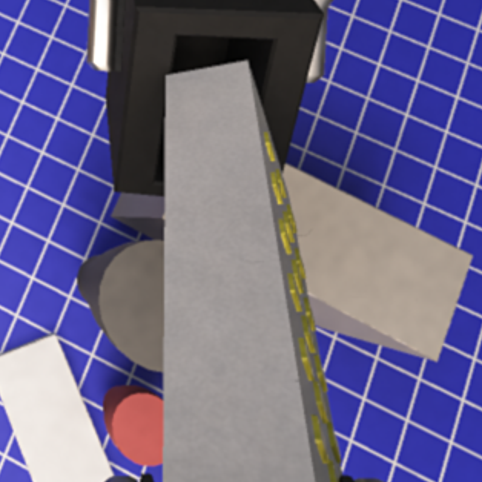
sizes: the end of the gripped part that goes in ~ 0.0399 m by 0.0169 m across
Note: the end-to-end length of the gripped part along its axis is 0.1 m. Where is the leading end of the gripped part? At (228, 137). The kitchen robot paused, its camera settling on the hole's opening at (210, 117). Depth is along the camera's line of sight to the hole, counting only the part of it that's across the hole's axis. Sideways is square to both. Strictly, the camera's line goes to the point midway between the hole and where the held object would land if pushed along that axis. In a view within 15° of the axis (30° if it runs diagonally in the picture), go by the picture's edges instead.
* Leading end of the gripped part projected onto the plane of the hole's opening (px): (225, 128)
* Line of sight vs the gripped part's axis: 39°
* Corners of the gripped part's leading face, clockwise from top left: (165, 75), (247, 60), (289, 196), (212, 203)
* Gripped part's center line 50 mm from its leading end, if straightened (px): (287, 314)

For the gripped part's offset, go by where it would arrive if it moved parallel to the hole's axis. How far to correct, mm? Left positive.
2.4 mm

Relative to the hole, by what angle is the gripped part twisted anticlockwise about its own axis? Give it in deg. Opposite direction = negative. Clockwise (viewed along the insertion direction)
+22

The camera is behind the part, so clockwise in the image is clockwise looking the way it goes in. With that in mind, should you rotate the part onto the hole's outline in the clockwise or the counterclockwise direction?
Rotate it in the clockwise direction.

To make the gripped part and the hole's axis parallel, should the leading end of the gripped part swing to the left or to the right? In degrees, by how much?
Left, 7°

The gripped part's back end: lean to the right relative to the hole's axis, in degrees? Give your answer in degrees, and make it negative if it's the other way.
-7
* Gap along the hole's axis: 3.3 mm

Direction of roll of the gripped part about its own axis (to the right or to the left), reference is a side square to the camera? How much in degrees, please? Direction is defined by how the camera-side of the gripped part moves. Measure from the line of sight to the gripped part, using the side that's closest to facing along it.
Left, 9°
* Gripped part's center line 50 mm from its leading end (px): (247, 319)

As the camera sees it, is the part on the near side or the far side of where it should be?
the far side
